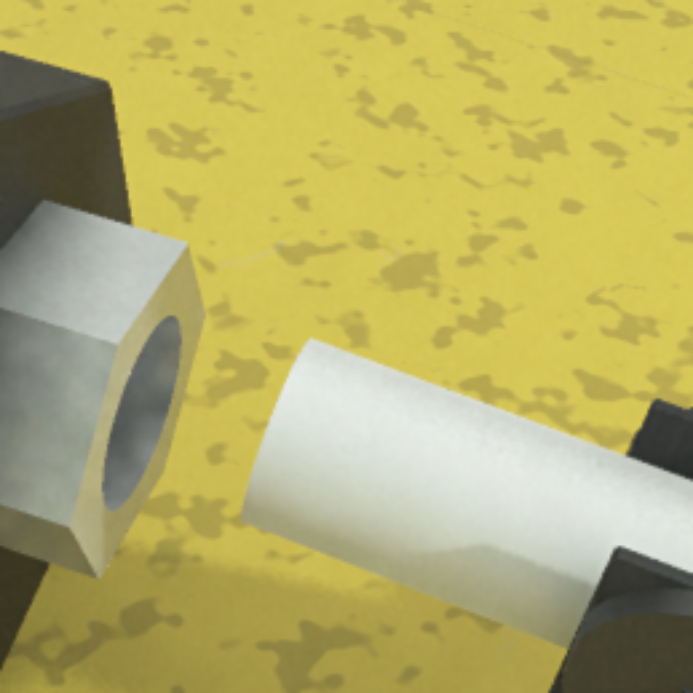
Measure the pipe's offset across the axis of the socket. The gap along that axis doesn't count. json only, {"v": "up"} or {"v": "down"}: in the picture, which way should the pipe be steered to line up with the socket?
{"v": "down"}
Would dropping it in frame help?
Yes
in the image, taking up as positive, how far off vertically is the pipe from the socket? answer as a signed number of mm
+2 mm
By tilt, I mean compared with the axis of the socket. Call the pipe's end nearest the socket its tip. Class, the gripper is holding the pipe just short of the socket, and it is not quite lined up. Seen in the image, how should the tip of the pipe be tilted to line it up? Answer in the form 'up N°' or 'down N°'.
down 3°
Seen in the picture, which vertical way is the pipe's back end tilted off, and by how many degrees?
Down, 3°
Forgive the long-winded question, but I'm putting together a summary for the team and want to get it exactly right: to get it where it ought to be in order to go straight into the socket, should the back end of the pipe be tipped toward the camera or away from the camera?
Toward
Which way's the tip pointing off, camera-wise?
Toward the camera.
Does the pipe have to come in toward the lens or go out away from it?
out
